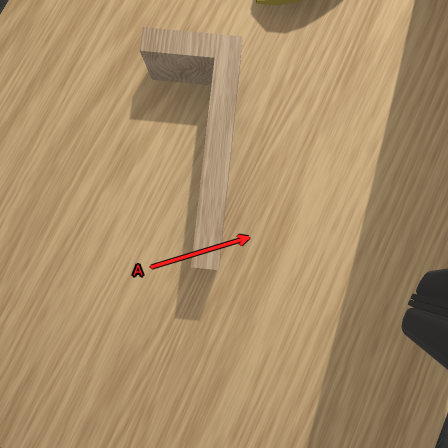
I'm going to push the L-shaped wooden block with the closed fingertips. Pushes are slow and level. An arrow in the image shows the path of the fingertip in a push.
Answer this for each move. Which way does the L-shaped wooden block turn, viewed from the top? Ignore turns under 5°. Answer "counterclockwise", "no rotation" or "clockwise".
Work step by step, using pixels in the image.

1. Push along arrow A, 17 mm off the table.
Center of mass: (209, 130)
Path: (151, 266) to (247, 237)
Looking along the push, its line passes 84 mm right of the center of mass.
Pushing on the right turns it counterclockwise.
Answer: counterclockwise
